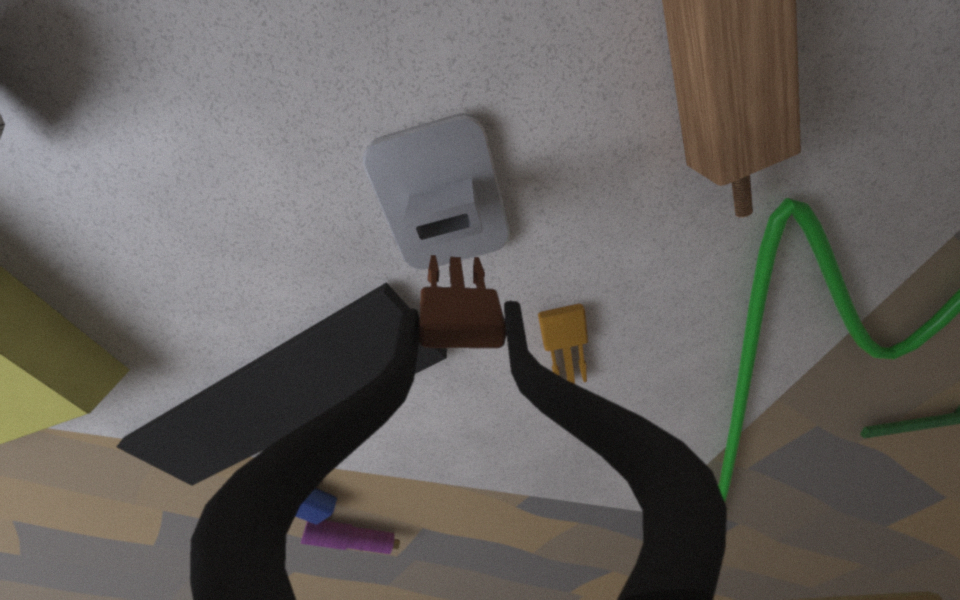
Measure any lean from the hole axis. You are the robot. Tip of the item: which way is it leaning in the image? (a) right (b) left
b
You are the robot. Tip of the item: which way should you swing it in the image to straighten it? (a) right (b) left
a
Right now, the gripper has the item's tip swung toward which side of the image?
Left
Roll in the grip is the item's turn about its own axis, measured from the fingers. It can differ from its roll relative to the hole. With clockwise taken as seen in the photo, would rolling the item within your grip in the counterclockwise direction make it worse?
No
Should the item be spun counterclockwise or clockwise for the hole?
Counterclockwise
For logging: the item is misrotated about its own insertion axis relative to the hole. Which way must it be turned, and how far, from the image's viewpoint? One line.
counterclockwise 21 degrees
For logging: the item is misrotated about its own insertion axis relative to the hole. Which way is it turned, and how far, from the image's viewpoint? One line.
clockwise 21 degrees
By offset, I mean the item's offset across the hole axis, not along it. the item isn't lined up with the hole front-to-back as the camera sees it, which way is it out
back, away from the camera
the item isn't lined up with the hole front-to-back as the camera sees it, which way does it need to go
forward, toward the camera
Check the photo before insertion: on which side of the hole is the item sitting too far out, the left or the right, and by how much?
The right, 4.0 mm
